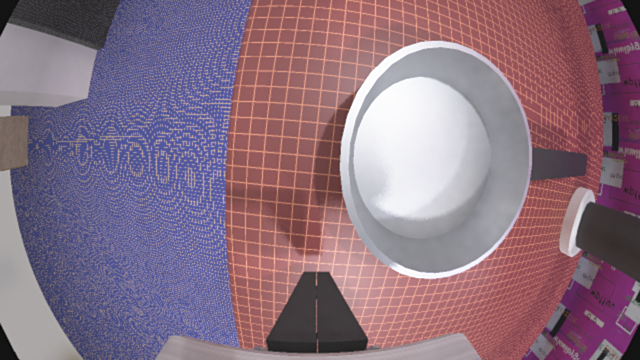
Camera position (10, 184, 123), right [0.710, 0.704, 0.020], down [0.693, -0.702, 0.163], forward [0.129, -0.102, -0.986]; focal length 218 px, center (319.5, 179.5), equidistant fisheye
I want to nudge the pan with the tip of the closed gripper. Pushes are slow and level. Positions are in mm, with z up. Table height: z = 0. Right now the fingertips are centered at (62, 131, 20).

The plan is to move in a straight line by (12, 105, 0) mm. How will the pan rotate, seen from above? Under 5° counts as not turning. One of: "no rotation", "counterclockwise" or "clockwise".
no rotation

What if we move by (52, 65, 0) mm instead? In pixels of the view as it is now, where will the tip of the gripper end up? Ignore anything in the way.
(449, 255)
